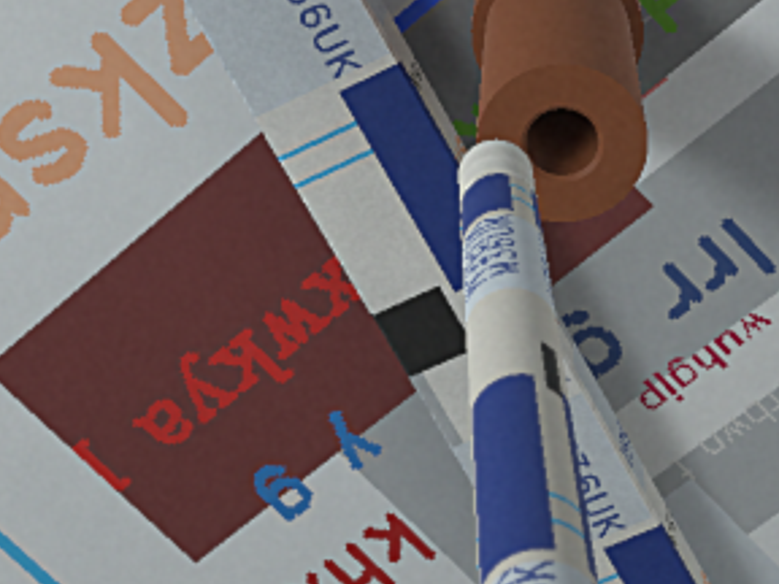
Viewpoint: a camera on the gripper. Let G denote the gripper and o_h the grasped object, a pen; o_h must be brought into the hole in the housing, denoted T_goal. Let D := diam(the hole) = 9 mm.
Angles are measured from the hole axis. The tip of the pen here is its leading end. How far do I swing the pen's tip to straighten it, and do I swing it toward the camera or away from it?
1.9°, toward the camera
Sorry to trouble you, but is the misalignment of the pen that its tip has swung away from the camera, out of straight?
Yes
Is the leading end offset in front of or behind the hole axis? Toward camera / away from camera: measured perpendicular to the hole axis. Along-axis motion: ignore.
in front
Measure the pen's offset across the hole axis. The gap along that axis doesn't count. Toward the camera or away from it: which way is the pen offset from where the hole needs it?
Toward
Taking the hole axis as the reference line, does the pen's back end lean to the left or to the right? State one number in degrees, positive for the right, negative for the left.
3.5
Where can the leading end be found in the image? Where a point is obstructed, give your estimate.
(495, 170)
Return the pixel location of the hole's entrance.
(562, 144)
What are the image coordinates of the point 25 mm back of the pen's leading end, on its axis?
(505, 268)
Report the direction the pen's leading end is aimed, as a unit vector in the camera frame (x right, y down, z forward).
[-0.01, -0.27, 0.96]
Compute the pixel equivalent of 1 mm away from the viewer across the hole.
7.5
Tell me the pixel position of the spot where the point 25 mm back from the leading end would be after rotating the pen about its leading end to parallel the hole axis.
(489, 275)
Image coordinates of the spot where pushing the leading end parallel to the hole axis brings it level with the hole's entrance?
(497, 125)
